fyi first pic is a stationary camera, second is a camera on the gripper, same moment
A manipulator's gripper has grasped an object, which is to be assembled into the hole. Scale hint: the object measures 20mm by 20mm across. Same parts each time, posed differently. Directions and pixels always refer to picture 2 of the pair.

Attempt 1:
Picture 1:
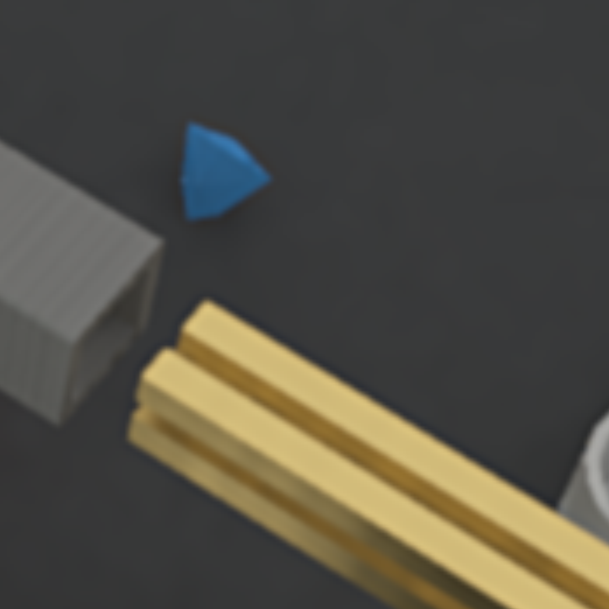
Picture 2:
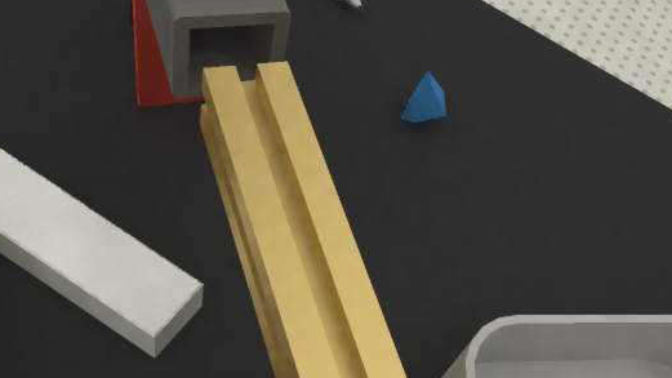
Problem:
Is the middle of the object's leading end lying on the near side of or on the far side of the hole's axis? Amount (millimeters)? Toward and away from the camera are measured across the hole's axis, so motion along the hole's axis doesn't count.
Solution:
far side, 0.2 mm
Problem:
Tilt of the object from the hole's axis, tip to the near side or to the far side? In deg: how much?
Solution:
0.0°
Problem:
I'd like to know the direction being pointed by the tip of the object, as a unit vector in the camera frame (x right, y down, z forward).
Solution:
[-0.35, -0.84, 0.42]

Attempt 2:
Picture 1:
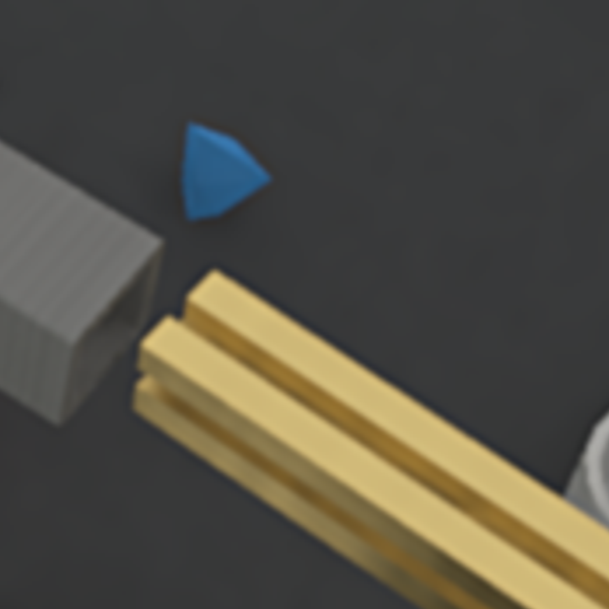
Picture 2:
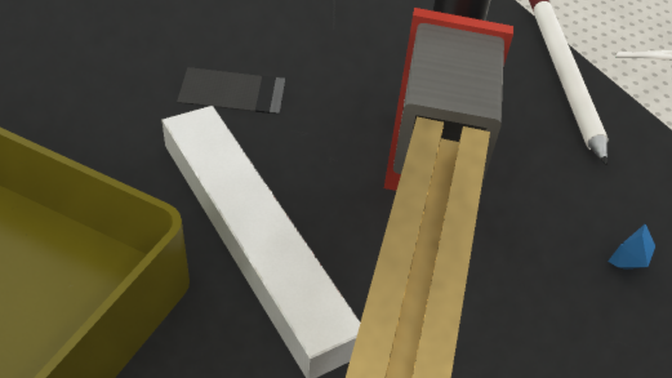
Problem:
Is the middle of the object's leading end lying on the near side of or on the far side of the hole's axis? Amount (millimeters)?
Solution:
near side, 9.1 mm
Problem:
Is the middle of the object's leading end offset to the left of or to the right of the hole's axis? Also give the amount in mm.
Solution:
right, 0.9 mm
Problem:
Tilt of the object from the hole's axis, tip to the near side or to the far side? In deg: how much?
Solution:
far side, 3.1°
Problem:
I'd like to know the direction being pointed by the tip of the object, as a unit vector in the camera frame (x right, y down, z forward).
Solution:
[0.17, -0.71, 0.69]
